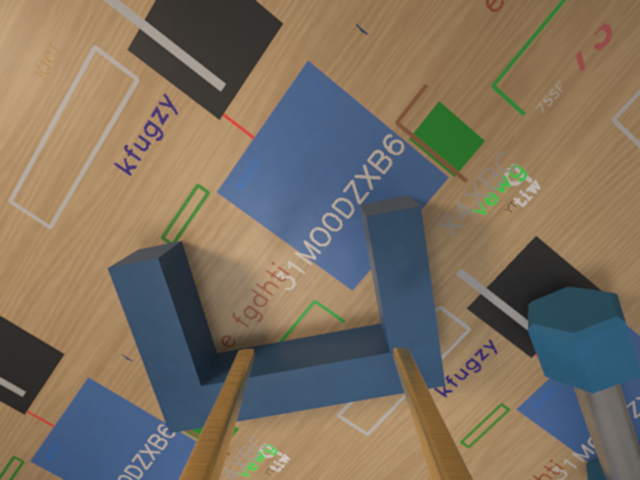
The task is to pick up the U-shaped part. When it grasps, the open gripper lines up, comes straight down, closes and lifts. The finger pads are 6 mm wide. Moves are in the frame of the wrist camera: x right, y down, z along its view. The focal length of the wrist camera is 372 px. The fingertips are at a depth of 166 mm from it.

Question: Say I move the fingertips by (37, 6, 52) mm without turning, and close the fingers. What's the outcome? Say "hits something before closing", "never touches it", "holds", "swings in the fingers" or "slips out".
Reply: holds
